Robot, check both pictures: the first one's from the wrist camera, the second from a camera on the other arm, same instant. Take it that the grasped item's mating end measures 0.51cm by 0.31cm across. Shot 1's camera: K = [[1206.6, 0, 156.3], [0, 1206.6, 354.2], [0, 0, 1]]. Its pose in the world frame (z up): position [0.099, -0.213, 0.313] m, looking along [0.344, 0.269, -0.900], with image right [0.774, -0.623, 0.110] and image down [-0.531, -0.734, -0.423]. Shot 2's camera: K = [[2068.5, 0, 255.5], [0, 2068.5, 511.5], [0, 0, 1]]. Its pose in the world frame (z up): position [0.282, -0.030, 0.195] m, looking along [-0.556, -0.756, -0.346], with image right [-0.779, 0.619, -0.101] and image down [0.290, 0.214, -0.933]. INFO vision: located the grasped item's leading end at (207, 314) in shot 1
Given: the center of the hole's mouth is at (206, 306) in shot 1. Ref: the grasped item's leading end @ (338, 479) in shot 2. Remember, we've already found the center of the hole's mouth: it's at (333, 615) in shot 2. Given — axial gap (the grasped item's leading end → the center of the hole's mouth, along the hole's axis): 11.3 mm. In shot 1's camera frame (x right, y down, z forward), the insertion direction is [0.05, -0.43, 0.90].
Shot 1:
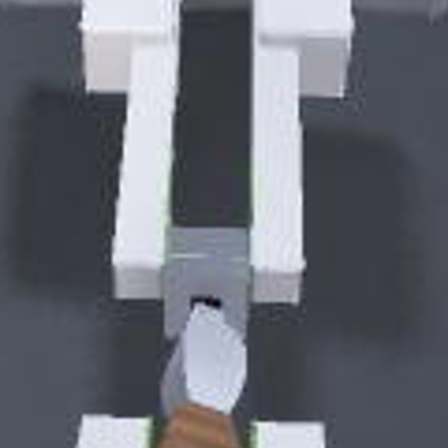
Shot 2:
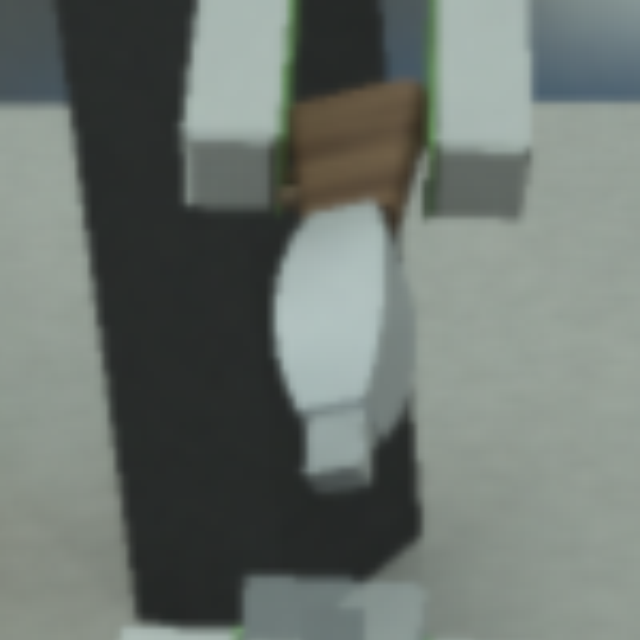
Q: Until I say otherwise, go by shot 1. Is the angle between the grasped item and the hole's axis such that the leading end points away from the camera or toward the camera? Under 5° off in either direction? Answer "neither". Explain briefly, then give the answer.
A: If it were straight, the grasped item would be seen about 24° from end-on
It's seen about 31° from end-on
Its back end leans 31 - 24 = 7° away from the camera, so its leading end points toward the camera
Answer: Toward
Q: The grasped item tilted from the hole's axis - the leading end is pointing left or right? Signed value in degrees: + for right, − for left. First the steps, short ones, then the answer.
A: Leading end at (207, 314)
30 mm back along its center line: (201, 419)
If it were straight, that would be at (203, 397)
The difference has a component of 1.1 px left
At about 6.91 px/mm, that's 1.1 / 6.91 = 0.2 mm
Its back end leans asin(0.2 / 30) = 0° that way
Answer: 0
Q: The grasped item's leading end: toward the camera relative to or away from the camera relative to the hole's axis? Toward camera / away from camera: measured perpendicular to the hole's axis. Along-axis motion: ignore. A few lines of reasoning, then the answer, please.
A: Shot 1: leading end at (207, 314), hole at (206, 306)
Shot 2: leading end at (338, 479), hole at (333, 615)
Let g be the gap along the axis, d the offset away from shot 1's camera, and s the offset to the right in shot 1
s ≈ 0.2 mm
In shot 1 it looks 1.3 mm out along the axis: 0.39 g + 0.92 d = 1.3
In shot 2 it looks 11.6 mm out along the axis: 0.89 g - 0.46 d = 11.6
Solving: g = 11.3 mm, d = -3.4 mm
Answer: Toward
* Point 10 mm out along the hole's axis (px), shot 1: (205, 329)
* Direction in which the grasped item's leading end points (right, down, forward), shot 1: [0.06, -0.54, 0.84]
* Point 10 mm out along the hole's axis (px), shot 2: (339, 513)
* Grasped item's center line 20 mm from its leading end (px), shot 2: (348, 308)
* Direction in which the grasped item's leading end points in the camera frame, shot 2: [-0.07, 0.79, -0.61]
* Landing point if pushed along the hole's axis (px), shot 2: (332, 596)
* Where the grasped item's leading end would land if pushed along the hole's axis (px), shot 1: (208, 288)
